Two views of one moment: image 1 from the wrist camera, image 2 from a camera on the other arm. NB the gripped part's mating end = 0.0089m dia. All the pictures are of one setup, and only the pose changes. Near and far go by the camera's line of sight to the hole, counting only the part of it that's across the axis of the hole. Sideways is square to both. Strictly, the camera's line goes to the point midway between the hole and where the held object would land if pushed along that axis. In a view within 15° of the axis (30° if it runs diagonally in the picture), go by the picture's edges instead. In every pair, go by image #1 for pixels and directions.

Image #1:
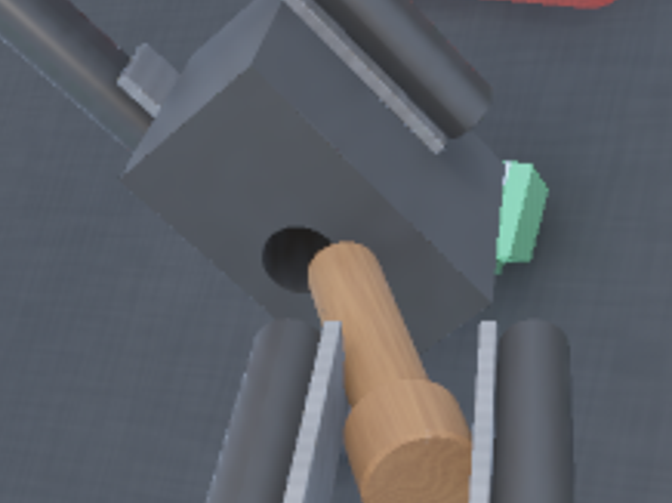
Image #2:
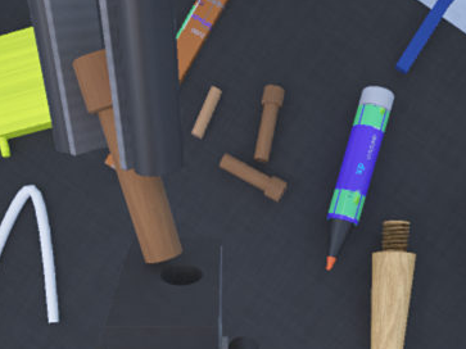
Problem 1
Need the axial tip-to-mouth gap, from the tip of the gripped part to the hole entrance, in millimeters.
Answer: 3 mm

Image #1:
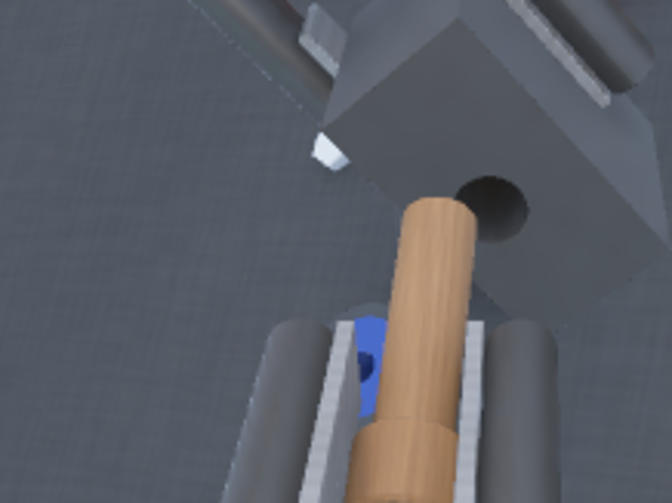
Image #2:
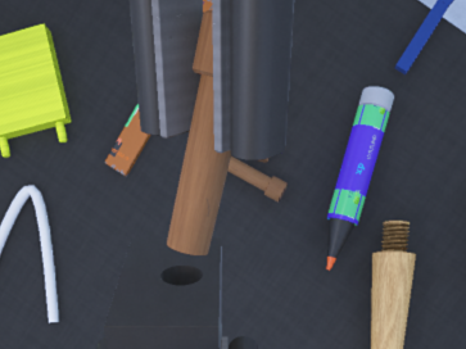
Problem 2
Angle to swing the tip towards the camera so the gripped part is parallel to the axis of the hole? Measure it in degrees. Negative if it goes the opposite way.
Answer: -18
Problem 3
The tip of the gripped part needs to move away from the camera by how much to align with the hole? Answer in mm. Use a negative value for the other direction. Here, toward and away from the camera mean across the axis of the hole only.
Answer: 3
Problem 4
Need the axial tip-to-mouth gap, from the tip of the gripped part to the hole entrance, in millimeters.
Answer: 10 mm

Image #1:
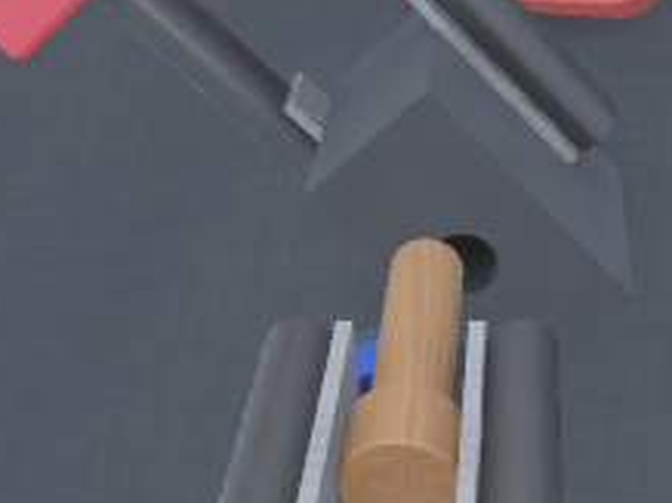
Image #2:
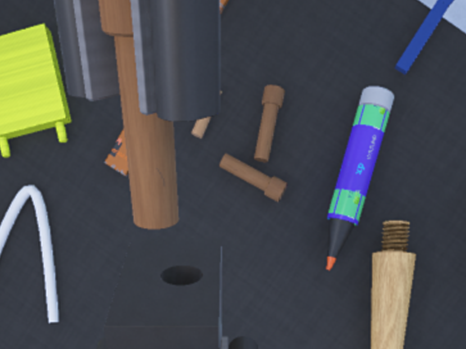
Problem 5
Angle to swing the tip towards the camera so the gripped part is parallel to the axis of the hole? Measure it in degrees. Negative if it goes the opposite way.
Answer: 0
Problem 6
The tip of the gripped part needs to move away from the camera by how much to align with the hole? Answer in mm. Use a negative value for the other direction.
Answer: 9
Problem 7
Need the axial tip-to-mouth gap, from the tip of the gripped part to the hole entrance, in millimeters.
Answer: 17 mm

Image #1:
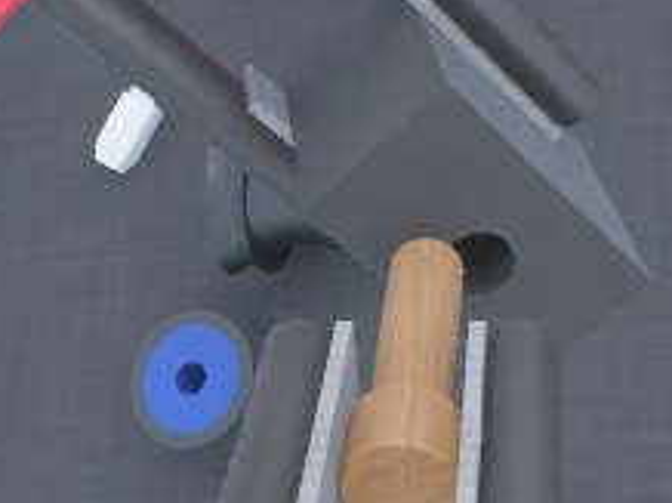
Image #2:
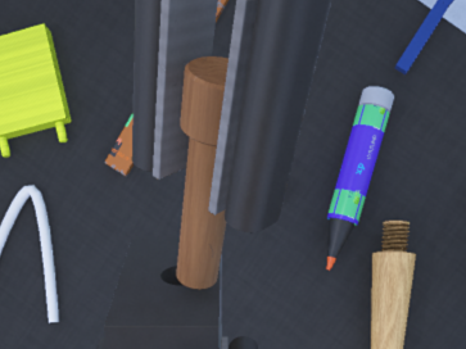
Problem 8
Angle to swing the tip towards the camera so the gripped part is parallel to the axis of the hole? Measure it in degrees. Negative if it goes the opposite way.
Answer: 6
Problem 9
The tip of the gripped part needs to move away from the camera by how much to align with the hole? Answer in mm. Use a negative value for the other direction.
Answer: 4
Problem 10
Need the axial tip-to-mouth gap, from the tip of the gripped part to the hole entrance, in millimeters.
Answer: 3 mm

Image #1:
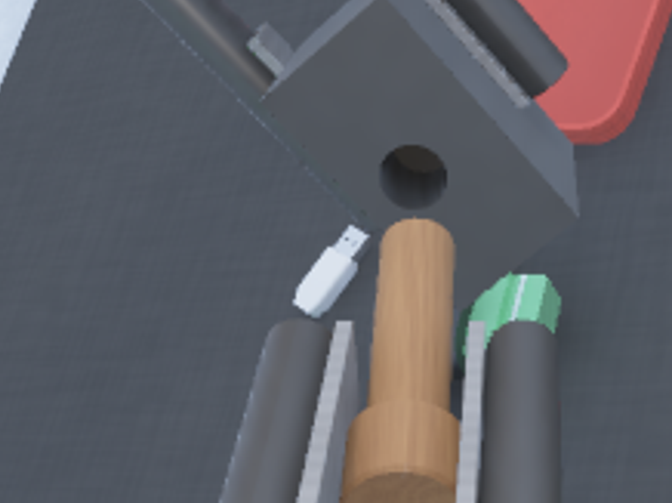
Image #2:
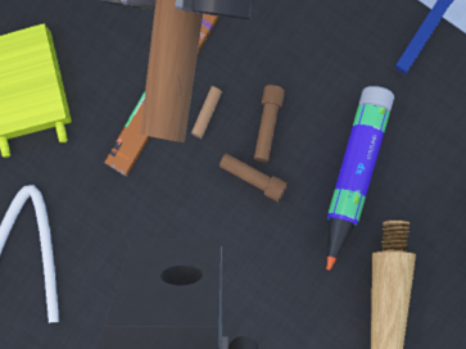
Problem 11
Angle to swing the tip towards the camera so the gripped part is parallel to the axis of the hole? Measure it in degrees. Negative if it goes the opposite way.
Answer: -17
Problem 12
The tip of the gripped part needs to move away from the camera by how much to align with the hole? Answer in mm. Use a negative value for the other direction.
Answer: 1
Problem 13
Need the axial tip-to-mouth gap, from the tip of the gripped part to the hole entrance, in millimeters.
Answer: 30 mm

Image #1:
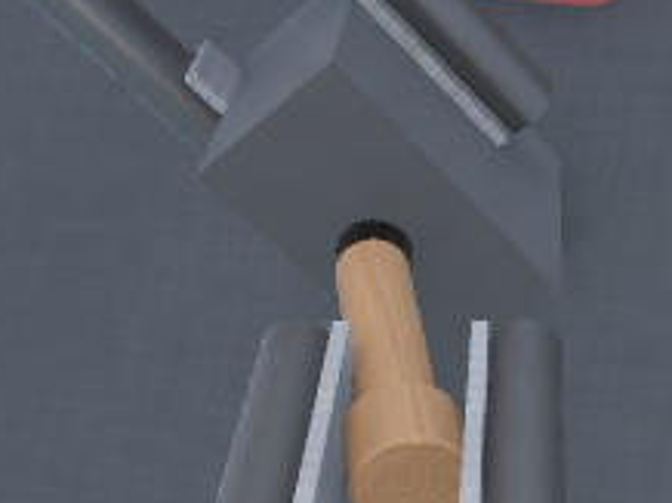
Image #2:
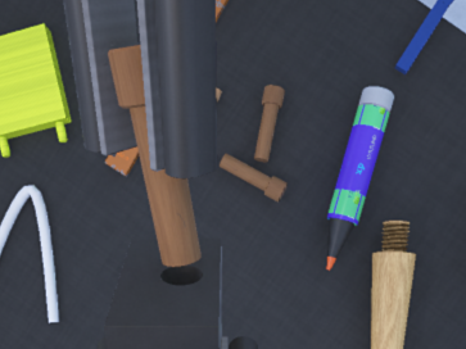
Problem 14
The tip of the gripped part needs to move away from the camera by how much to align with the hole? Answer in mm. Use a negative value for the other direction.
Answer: 0
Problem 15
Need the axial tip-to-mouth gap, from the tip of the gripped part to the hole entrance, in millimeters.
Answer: 4 mm
